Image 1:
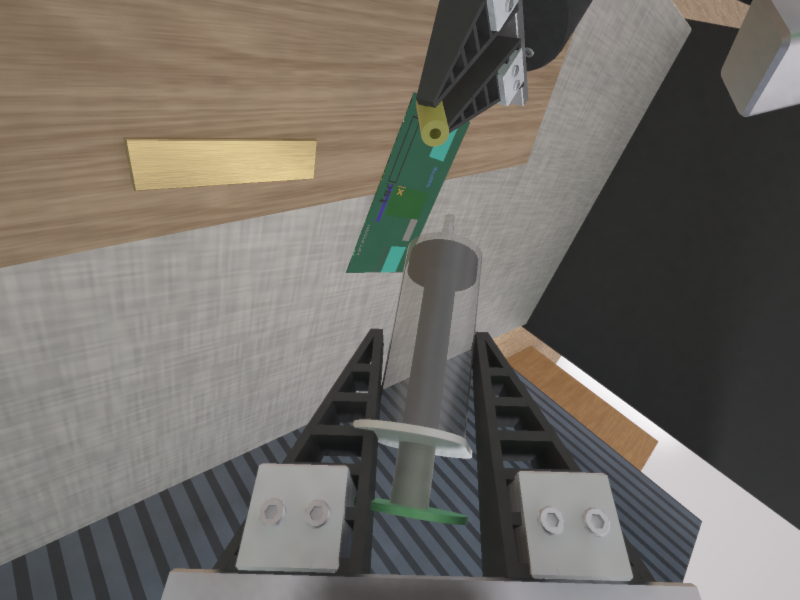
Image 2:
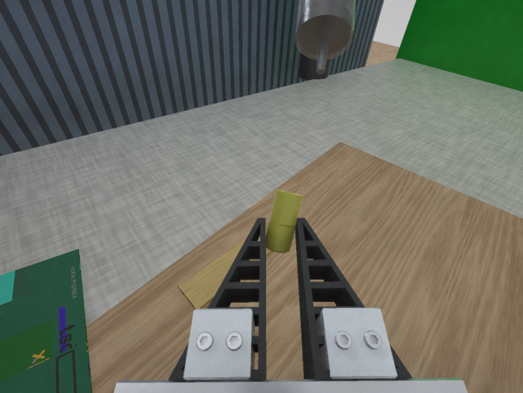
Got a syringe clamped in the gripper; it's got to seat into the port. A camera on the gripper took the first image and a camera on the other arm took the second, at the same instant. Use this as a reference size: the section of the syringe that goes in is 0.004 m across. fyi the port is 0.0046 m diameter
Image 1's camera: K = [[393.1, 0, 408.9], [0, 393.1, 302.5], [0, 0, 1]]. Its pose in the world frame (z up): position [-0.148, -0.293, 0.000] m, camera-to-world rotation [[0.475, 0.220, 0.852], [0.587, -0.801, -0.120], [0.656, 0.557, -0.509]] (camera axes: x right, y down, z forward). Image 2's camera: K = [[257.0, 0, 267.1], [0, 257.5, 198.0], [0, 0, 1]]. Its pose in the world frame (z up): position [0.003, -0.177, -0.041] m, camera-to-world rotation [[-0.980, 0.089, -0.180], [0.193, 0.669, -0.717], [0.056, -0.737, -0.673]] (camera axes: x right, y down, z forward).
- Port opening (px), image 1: (435, 133)
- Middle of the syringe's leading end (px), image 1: (450, 216)
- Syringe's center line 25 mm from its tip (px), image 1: (440, 285)
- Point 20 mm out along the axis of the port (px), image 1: (441, 164)
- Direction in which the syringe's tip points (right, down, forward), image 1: [0.16, -0.90, 0.42]
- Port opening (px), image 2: (289, 192)
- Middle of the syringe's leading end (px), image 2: (320, 71)
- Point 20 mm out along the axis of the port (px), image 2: (301, 144)
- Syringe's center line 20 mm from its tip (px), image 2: (324, 27)
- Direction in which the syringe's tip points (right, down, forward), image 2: [-0.11, 0.98, -0.18]
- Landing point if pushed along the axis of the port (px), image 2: (292, 193)
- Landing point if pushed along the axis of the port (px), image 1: (433, 132)
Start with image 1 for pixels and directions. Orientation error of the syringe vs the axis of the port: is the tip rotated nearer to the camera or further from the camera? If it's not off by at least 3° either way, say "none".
Nearer
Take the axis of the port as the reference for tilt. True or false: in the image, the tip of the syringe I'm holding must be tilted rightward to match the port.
False
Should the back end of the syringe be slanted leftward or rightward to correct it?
It should be slanted rightward.
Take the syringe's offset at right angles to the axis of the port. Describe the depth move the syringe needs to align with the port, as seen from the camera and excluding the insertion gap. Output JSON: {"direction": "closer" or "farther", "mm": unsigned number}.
{"direction": "farther", "mm": 1}
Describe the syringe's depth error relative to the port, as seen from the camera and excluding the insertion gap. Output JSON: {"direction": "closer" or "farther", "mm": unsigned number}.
{"direction": "closer", "mm": 1}
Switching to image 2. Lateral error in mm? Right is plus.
1 mm
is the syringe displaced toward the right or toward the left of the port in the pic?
toward the right
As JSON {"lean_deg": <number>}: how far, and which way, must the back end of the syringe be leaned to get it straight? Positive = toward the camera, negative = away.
{"lean_deg": 16}
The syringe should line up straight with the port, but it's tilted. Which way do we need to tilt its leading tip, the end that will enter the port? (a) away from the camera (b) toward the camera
a
